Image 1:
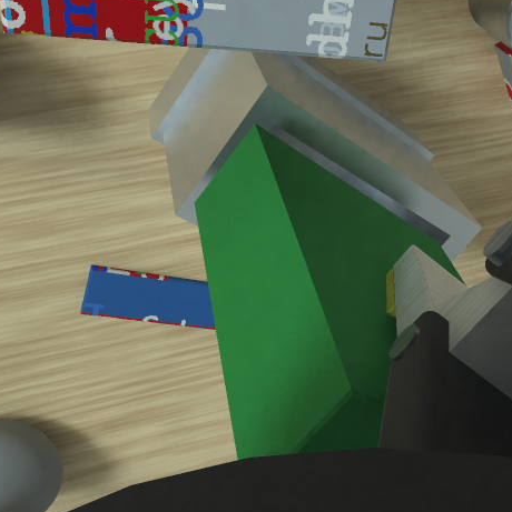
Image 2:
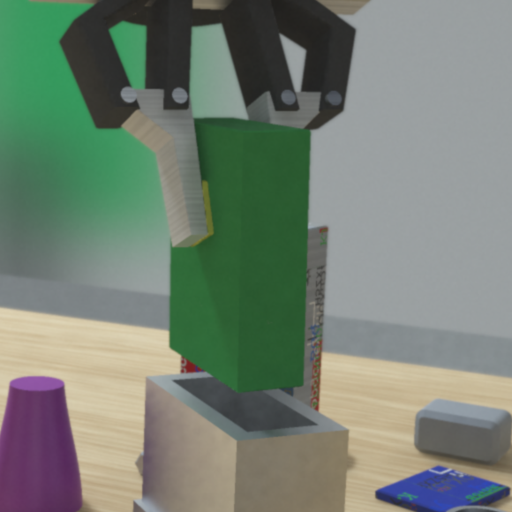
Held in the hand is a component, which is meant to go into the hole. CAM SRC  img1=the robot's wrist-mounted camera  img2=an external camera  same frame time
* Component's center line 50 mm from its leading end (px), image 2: (236, 194)
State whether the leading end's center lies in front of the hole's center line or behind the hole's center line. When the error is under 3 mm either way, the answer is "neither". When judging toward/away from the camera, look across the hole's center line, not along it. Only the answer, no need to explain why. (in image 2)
Behind
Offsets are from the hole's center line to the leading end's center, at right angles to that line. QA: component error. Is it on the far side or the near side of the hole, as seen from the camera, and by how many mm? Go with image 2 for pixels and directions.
Far side, 7 mm
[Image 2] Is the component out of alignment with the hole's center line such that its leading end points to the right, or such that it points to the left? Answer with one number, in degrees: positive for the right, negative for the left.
1
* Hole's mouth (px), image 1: (341, 222)
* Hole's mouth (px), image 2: (240, 401)
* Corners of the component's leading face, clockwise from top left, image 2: (170, 349), (227, 344), (301, 386), (238, 392)
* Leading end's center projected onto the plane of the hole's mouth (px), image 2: (231, 393)
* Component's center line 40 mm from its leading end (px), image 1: (380, 349)
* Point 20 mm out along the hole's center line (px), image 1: (367, 272)
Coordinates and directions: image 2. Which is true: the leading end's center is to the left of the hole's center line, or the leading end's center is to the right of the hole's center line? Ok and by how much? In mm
Left, 3 mm
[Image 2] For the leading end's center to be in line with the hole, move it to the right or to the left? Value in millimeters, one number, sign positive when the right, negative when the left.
3
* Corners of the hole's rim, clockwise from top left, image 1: (274, 124), (450, 235), (395, 299), (215, 206)
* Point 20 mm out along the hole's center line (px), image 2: (243, 332)
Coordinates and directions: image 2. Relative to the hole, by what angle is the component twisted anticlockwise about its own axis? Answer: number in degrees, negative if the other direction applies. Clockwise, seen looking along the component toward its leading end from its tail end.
-1
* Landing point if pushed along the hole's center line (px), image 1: (316, 204)
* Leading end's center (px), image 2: (232, 366)
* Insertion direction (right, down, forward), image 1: [-0.30, -0.57, 0.76]
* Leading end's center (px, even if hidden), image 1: (325, 223)
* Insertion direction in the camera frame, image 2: [-0.03, 0.99, 0.14]
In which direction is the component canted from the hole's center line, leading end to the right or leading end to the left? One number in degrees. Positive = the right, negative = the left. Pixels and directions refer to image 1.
1
